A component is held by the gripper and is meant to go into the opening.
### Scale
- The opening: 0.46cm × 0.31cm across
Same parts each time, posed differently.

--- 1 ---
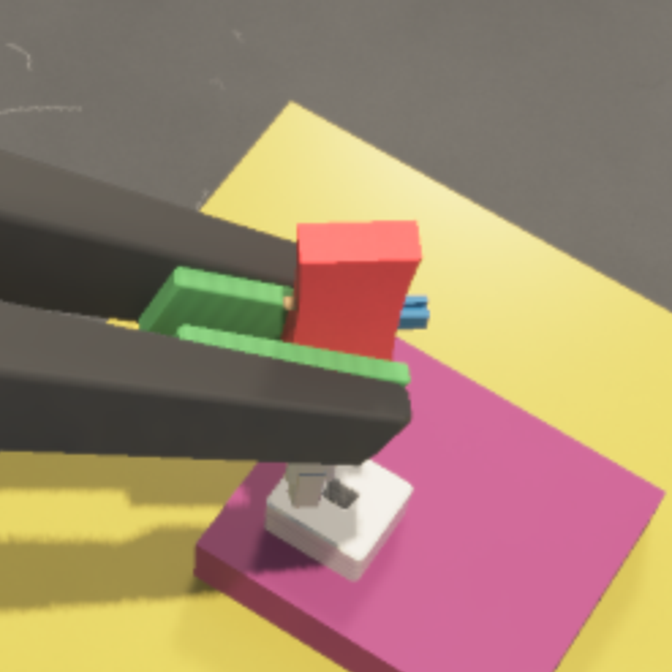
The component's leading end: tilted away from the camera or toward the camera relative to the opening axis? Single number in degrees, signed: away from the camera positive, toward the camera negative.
1
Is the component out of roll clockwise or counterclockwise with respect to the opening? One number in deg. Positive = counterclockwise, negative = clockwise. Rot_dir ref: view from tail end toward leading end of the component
38
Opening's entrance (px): [339, 493]
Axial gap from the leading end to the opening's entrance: 6.8 mm

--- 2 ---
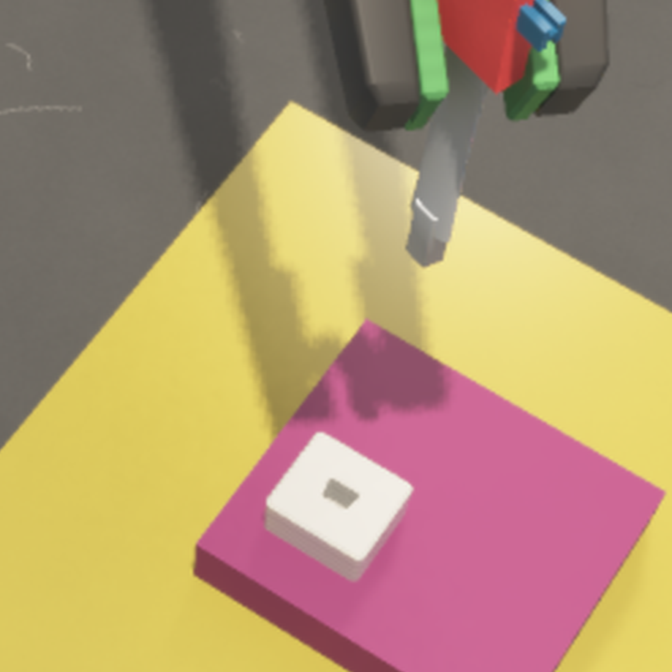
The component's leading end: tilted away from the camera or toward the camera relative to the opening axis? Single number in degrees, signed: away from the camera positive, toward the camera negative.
0
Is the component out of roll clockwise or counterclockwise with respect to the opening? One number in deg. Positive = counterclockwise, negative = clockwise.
-19
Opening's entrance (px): [339, 493]
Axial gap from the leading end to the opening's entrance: 42.9 mm

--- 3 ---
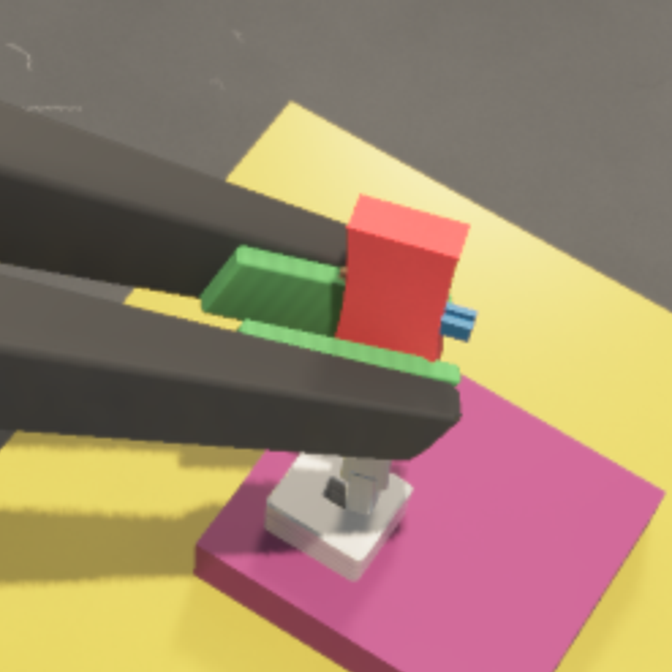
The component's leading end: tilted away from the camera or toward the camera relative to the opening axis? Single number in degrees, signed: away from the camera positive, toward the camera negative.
-2
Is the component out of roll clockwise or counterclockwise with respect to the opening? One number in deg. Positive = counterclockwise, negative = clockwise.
15
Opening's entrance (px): [339, 493]
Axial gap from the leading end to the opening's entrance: 0.8 mm
